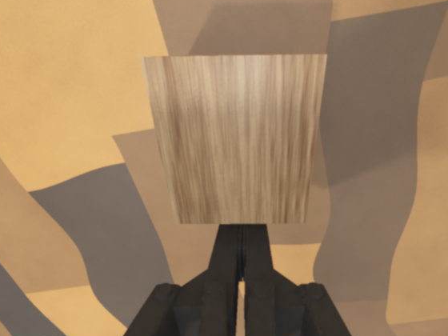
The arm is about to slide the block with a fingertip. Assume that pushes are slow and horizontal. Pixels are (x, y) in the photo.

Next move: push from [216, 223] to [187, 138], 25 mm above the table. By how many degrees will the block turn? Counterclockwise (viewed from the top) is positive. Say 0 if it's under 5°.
-31

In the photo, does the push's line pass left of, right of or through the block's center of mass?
Left of it

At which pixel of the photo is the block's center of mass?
[240, 130]

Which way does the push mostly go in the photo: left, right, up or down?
up
